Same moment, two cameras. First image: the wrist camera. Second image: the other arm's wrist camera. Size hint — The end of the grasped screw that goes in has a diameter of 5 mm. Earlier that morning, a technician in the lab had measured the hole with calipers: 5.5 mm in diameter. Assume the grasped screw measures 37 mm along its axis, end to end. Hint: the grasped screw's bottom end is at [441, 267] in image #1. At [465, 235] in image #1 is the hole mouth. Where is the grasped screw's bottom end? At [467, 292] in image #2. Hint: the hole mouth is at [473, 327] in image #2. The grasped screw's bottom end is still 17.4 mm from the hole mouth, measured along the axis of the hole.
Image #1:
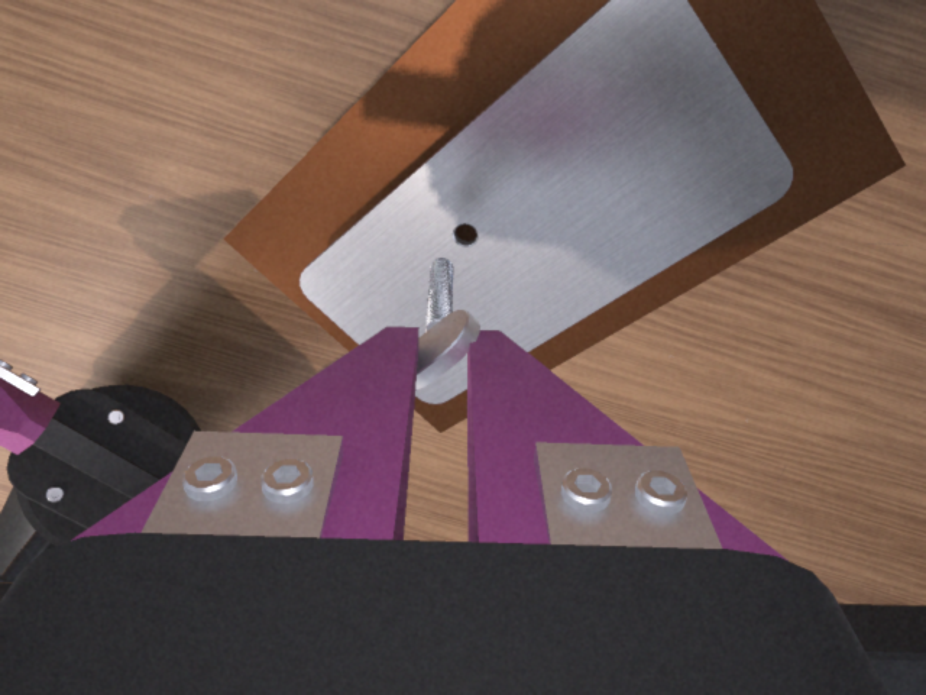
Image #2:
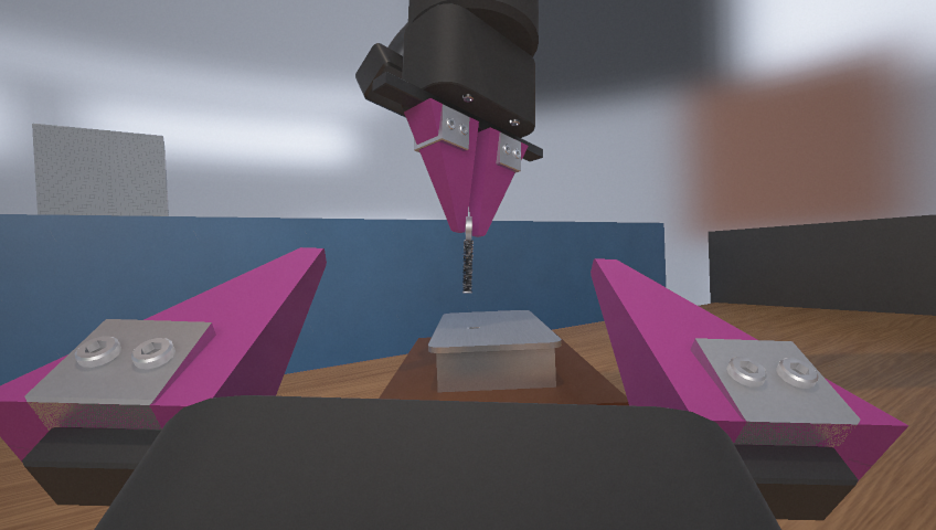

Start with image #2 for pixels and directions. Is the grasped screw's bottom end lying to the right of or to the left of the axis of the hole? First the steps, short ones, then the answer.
Tip at [467, 292], hole at [473, 327]
Gap along the axis ≈ 17.4 mm
Pushed straight in, it lands at [468, 328]
Its miss has a component of 4.8 px left
Scale that way ≈ 2.05 px/mm
Offset = 4.8 / 2.05 = 2.3 mm
Final answer: left

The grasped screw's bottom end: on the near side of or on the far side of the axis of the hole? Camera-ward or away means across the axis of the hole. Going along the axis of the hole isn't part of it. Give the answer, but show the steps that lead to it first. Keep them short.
Image #2: tip at [467, 292], hole at [473, 327]
Image #1: tip at [441, 267], hole at [465, 235]
Let g be the gap along the axis, d the offset away from image #2's camera, and s the offset to the right in image #2
s ≈ -2.4 mm
In image #2 it looks 17.0 mm out along the axis: 0.99 g + 0.15 d = 17.0
In image #1 it looks 8.0 mm out along the axis: 0.47 g - 0.76 d + 0.45 s = 8.0
Solving: g = 17.4 mm, d = -1.2 mm
Final answer: near side

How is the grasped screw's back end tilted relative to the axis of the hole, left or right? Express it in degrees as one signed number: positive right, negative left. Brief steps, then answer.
Tip at [467, 292]
30 mm back along its center line: [468, 232]
If it were straight, that would be at [464, 231]
The difference has a component of 4.0 px right
At about 2.04 px/mm, that's 4.0 / 2.04 = 2.0 mm
Its back end leans asin(2.0 / 30) = 4° that way, so its tip points left
Final answer: 4

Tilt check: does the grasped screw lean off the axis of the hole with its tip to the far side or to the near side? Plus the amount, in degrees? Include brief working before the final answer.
If it were straight, the grasped screw would be seen about 86° from end-on
It's seen about 94° from end-on
Its back end leans 94 - 86 = 8° to the far side, so its tip points to the near side
Final answer: near side, 8°

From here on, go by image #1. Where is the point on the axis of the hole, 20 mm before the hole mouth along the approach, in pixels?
[451, 278]

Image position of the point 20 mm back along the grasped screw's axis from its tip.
[439, 315]

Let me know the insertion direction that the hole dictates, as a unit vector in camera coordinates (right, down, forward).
[0.15, -0.59, 0.79]

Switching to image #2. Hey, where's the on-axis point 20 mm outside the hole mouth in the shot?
[471, 287]

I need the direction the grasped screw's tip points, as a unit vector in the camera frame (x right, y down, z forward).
[-0.02, 0.99, -0.13]

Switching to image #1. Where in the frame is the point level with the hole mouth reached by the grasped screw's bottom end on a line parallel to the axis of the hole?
[454, 231]

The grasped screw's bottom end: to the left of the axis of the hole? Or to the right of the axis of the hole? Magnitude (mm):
left, 2.7 mm
